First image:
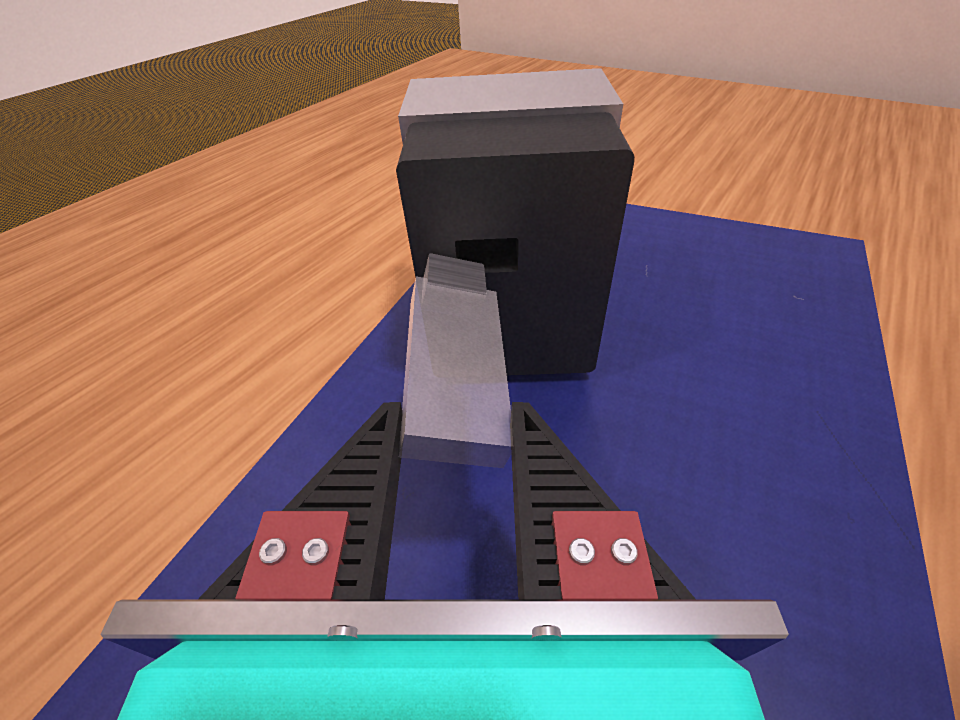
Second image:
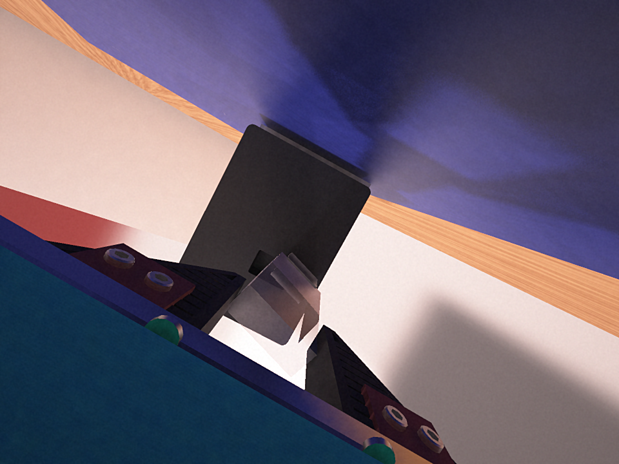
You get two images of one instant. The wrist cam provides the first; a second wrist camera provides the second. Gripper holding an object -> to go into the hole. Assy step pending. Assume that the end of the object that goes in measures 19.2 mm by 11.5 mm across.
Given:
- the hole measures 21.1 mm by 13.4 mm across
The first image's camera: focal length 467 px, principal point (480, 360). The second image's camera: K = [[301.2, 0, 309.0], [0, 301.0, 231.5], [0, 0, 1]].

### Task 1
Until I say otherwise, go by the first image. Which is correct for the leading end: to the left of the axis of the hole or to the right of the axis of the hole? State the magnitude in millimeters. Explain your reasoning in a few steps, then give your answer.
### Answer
Leading end at (453, 271), hole at (487, 256)
Gap along the axis ≈ 0.7 mm
Pushed straight in, it lands at (453, 270)
Its miss has a component of 33.7 px to the left
Scale that way ≈ 2.89 px/mm
Offset = 33.7 / 2.89 = 11.7 mm
Final answer: Left, 11.7 mm
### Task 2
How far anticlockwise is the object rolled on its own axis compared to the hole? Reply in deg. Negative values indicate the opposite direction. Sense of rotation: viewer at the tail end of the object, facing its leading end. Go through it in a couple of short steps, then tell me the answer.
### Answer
Across its leading end, its midline runs from (427, 266) to (478, 276)
Matched to the hole, that would run from (426, 273) to (479, 269)
So it's rolled about 18° clockwise
Final answer: -18
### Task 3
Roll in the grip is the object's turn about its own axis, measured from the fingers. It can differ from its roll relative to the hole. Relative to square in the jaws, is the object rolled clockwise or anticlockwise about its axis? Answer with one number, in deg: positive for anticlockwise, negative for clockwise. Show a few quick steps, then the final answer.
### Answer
Across its leading end, its midline runs from (427, 266) to (478, 276)
Square in the fingers, that would run from (426, 272) to (479, 270)
So it's rolled about 15° clockwise
Final answer: -15
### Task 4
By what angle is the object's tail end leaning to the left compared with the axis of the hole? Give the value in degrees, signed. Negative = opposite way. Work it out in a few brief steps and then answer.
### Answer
Leading end at (453, 271)
50 mm back along its center line: (455, 378)
If it were straight, that would be at (445, 378)
The difference has a component of 9.7 px to the right
At about 3.64 px/mm, that's 9.7 / 3.64 = 2.7 mm
Its tail end leans asin(2.7 / 50) = 3° that way, so its leading end points to the left
Final answer: -3
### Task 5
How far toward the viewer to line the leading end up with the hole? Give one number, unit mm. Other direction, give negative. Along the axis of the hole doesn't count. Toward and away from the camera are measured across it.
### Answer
6.2
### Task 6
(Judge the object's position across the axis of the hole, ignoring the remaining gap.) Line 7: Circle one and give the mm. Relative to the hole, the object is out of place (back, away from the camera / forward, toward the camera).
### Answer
Back, away from the camera, 6.2 mm
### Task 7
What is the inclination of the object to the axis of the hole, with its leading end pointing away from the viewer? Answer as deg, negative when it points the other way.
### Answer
0
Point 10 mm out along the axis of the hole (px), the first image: (487, 273)
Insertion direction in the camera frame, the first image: [0.00, -0.72, 0.69]
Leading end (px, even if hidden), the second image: (296, 272)
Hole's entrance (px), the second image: (271, 270)
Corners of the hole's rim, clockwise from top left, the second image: (259, 249), (295, 268), (283, 290), (247, 271)
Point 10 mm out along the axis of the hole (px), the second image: (268, 274)
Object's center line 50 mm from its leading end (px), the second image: (283, 303)
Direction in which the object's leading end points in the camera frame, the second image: [0.05, -0.08, 1.00]
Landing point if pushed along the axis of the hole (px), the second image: (296, 272)
